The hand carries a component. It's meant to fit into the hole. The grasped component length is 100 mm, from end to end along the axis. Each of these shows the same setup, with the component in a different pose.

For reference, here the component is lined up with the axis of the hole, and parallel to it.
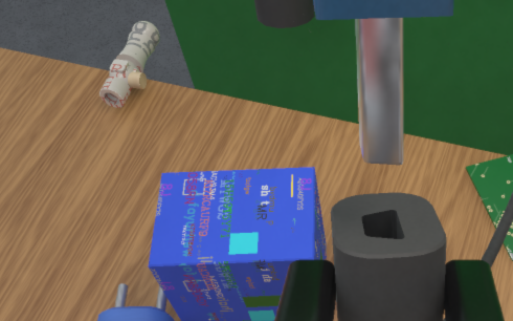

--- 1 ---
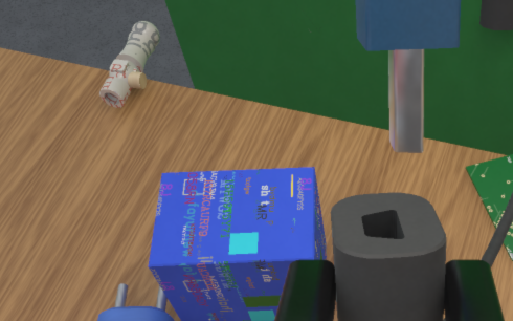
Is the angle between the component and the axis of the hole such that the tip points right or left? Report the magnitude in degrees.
0°

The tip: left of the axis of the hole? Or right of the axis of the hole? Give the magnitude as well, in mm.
Right, 4.1 mm

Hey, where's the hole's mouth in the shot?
(381, 224)

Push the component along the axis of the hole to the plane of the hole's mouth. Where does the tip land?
(405, 152)

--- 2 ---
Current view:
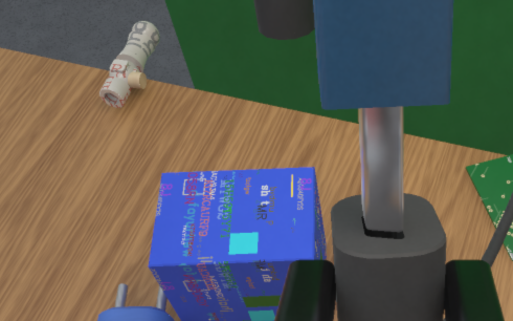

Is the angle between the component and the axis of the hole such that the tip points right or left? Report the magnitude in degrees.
0°

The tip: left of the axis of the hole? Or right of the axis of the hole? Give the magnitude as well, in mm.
0.0 mm

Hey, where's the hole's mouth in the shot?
(381, 224)

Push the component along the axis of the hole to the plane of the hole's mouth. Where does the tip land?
(381, 224)

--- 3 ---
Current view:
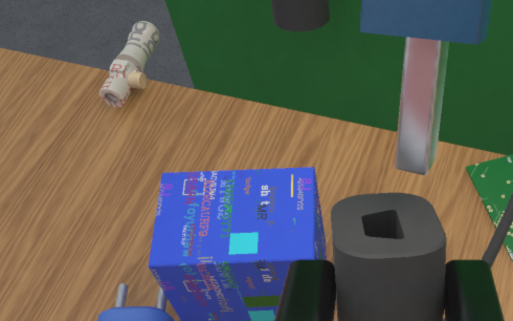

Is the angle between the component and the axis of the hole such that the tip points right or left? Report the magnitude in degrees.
Left, 5°

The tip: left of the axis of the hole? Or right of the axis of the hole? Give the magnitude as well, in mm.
Right, 5.1 mm

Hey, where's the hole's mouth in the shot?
(381, 224)

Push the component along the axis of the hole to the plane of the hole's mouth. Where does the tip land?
(414, 203)

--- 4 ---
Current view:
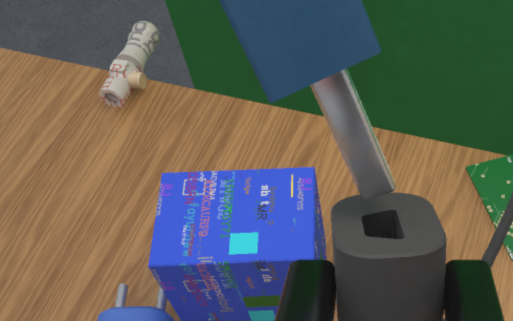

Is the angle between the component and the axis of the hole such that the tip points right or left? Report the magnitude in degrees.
Right, 22°

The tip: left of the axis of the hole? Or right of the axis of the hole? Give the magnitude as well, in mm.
Left, 0.5 mm

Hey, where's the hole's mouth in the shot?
(381, 224)

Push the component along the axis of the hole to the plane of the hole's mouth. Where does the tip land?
(378, 211)

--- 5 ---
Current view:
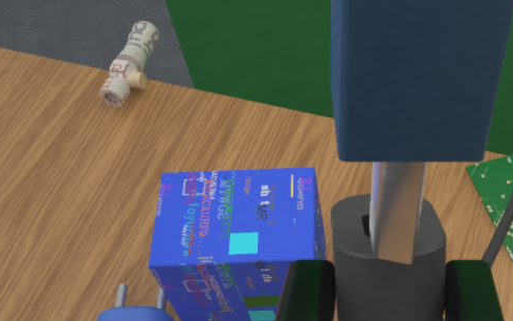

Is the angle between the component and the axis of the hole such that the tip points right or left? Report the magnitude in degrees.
Left, 5°

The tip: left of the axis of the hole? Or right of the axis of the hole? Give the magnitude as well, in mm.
Right, 1.2 mm

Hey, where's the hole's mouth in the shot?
(381, 224)

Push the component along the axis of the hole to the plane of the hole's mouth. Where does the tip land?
(390, 250)

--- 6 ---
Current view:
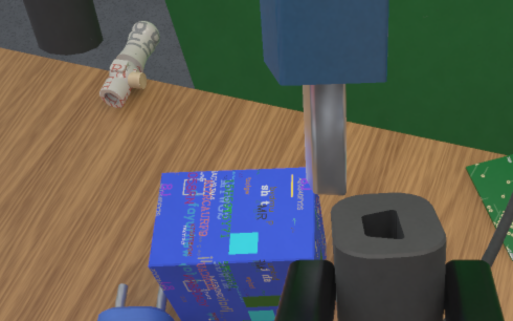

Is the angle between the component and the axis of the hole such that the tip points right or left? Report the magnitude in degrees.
Left, 2°

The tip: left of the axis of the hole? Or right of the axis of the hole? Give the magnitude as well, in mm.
Left, 8.8 mm

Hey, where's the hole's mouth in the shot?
(381, 224)

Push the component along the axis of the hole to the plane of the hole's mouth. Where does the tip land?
(325, 187)

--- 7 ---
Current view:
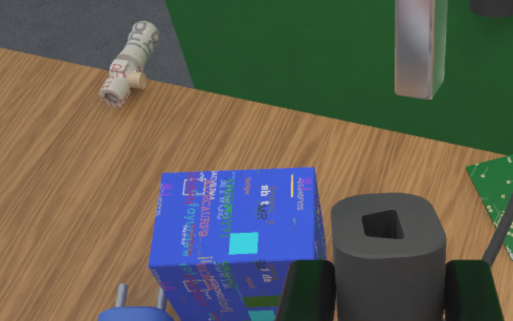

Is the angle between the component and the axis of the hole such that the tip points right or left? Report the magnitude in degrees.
Left, 1°

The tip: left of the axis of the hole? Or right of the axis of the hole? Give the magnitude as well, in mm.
Right, 5.4 mm

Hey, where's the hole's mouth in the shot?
(381, 224)

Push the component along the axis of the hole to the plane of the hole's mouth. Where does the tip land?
(417, 222)
